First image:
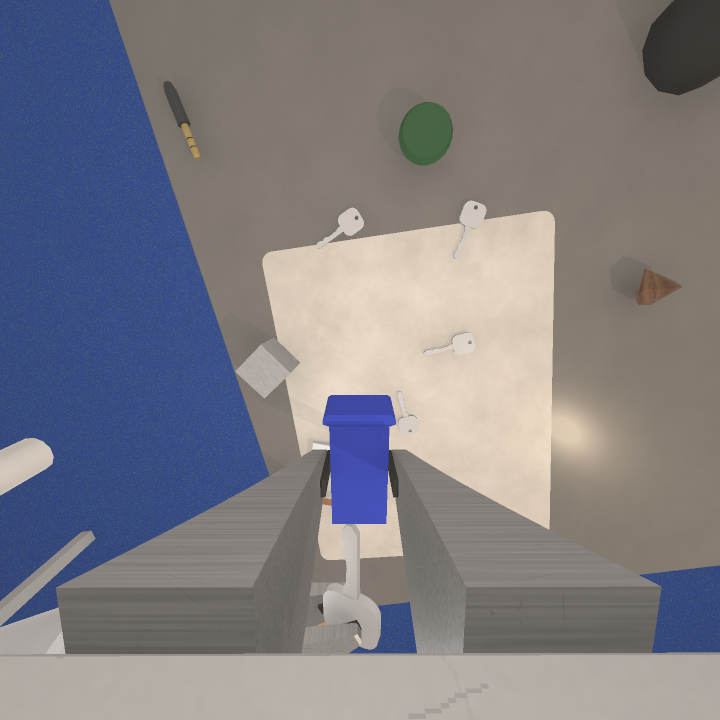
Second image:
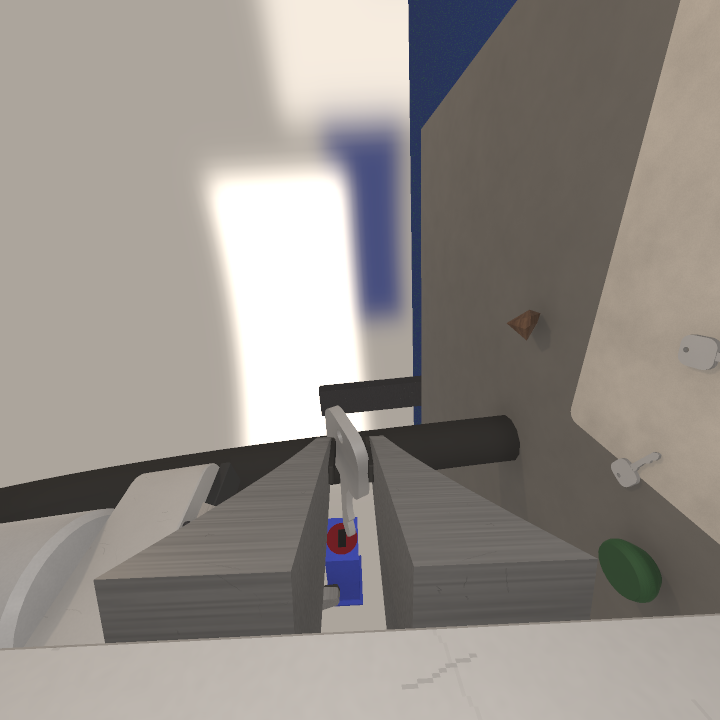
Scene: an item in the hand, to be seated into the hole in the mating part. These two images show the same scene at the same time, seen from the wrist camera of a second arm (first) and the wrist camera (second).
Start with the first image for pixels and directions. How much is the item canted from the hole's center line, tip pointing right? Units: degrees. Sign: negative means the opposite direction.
0.0
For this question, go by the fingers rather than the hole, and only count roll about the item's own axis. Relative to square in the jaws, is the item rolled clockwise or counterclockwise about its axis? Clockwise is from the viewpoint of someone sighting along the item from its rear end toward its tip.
counterclockwise
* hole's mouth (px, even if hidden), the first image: (359, 508)
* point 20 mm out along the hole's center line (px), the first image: (359, 557)
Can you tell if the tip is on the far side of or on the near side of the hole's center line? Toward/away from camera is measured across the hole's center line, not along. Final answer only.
far side
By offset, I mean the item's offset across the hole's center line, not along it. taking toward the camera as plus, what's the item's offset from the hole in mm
-3 mm
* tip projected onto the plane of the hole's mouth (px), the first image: (350, 501)
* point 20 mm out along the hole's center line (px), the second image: (339, 507)
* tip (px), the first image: (350, 523)
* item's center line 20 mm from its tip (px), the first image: (350, 568)
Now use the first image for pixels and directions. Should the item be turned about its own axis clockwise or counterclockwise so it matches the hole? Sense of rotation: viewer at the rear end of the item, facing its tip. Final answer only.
clockwise
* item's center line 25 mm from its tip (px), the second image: (347, 490)
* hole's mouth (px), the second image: (341, 538)
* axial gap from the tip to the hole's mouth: 9 mm
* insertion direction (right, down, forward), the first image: [0.00, -0.96, -0.29]
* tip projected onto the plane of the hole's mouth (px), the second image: (350, 545)
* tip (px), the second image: (349, 532)
